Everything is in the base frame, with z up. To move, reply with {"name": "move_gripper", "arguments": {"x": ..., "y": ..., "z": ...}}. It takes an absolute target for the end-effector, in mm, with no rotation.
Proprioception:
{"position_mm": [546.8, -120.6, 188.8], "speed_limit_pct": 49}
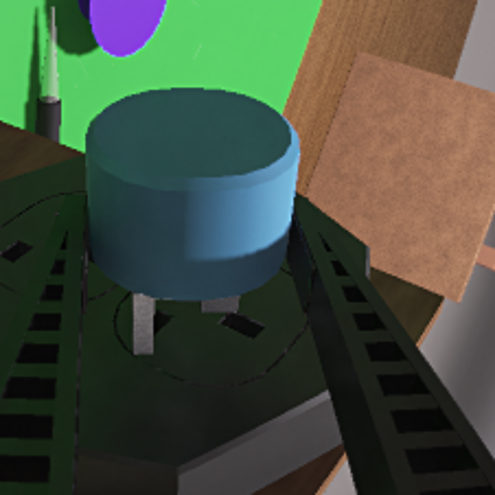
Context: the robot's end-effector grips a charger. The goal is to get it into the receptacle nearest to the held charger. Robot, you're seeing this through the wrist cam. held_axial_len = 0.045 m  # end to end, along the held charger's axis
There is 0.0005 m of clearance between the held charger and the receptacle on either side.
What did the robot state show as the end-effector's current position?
[546.8, -120.6, 188.8]
